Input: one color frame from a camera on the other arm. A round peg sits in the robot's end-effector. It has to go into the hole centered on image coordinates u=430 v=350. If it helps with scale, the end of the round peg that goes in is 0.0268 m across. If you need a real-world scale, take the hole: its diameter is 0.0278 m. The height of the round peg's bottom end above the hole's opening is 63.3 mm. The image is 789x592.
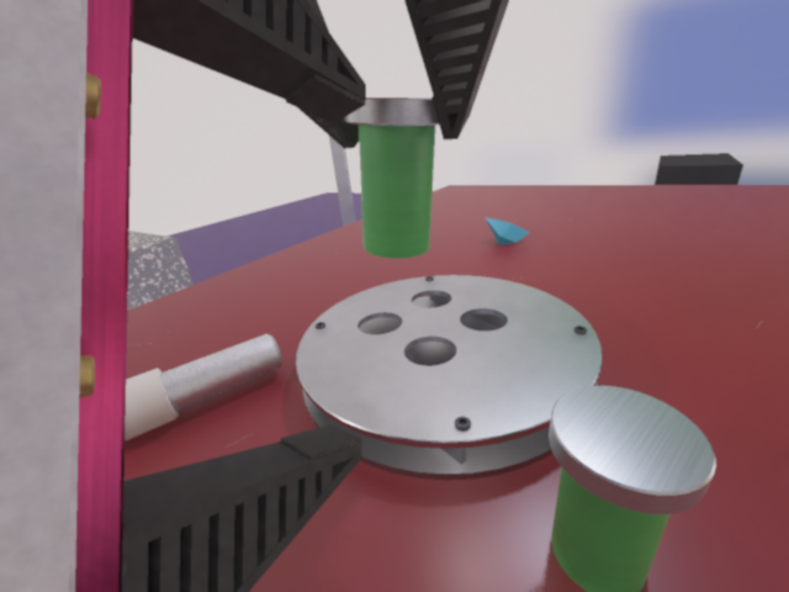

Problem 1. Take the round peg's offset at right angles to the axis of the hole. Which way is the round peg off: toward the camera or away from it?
Toward the camera, 18 mm.
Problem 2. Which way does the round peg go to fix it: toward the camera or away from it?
Away from the camera, 18 mm.
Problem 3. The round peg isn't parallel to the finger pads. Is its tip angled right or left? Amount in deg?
7° left
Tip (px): (396, 246)
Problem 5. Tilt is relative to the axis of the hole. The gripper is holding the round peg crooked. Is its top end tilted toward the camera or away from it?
toward
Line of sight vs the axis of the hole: 56°
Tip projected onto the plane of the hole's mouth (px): (409, 372)
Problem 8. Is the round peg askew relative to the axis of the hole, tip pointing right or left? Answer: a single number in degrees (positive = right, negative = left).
-6
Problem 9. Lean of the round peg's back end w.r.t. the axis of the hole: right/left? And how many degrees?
6° right
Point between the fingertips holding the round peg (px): (403, 133)
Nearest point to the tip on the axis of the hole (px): (422, 232)
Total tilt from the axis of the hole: 7°
